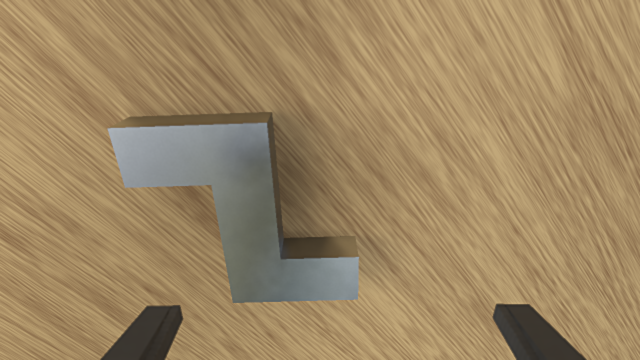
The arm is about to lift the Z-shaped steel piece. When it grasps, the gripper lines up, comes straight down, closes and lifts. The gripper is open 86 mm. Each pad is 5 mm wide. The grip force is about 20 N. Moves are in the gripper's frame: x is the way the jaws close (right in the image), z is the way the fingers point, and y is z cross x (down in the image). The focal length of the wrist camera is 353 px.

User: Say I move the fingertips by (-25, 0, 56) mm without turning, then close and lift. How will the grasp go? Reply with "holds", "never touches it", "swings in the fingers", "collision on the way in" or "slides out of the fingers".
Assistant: holds

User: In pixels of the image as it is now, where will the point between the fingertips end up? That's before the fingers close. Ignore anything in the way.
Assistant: (272, 211)

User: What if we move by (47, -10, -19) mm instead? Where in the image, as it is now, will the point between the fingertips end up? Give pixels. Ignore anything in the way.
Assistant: (560, 341)

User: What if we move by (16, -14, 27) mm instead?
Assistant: (384, 216)

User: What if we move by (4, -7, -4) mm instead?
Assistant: (355, 299)

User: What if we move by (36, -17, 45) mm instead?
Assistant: (430, 185)
